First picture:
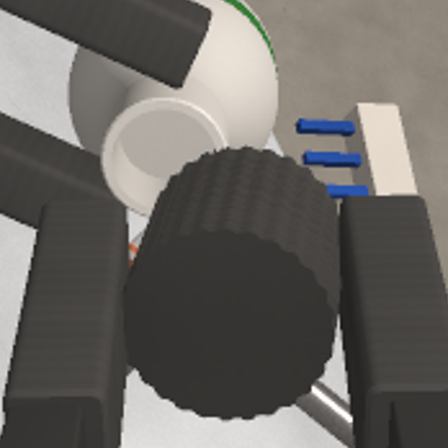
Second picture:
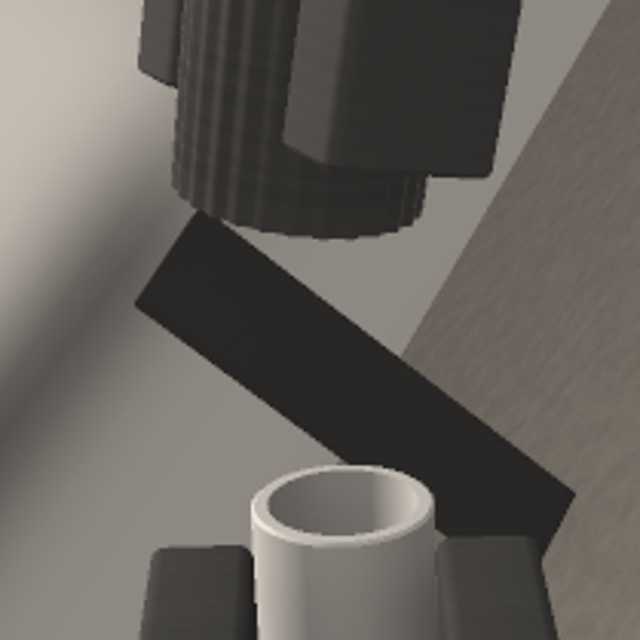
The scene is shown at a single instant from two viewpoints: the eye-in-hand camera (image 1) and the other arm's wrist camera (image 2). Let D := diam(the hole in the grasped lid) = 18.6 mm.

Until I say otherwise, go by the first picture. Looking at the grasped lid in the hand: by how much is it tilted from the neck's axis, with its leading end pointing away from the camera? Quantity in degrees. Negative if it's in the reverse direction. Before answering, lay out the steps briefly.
Leading end at [247, 236]
20 mm back along its center line: [228, 316]
If it were straight, that would be at [249, 298]
The difference has a component of 20.0 px further from the camera
At about 8.52 px/mm, that's 20.0 / 8.52 = 2.3 mm
Its tail end leans asin(2.3 / 20) = 7° that way, so its leading end points nearer to the camera
Answer: -7
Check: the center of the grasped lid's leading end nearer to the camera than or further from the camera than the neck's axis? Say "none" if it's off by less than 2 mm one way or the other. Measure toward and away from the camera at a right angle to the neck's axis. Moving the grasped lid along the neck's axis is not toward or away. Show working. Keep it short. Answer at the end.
The first picture: leading end at [247, 236], neck at [164, 160]
The second picture: leading end at [297, 192], neck at [342, 501]
Let g be the gap along the axis, d the offset away from the first picture's camera, and s the offset to the right in the first picture
s ≈ 11.1 mm
In the first picture it looks 7.8 mm out along the axis: 0.29 g + 0.95 d - 0.09 s = 7.8
In the second picture it looks 29.0 mm out along the axis: 0.9 g + 0.16 d + 0.4 s = 29.0
Solving: g = 27.1 mm, d = 1.0 mm
Answer: none
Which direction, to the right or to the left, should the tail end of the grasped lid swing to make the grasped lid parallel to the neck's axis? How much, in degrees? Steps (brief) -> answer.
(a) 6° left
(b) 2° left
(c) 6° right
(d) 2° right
Leading end at [247, 236]
20 mm back along its center line: [228, 316]
If it were straight, that would be at [249, 298]
The difference has a component of 20.0 px to the left
At about 9.19 px/mm, that's 20.0 / 9.19 = 2.2 mm
Its tail end leans asin(2.2 / 20) = 6° that way, so its leading end points to the right
Answer: c
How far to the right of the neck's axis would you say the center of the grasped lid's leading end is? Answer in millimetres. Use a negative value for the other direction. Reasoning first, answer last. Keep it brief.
Leading end at [247, 236], neck at [164, 160]
Gap along the axis ≈ 27.1 mm
Pushed straight on, it lands at [244, 170]
Its miss has a component of 80.4 px to the right
Scale that way ≈ 7.25 px/mm
Offset = 80.4 / 7.25 = 11.1 mm
Answer: +11.1
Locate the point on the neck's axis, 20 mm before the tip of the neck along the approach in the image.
[158, 206]
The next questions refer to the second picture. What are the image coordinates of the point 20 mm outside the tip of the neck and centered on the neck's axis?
[335, 301]
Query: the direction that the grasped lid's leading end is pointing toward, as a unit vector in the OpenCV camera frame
[-0.12, 0.84, 0.53]
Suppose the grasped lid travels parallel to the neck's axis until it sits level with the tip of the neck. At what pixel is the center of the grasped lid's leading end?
[309, 456]
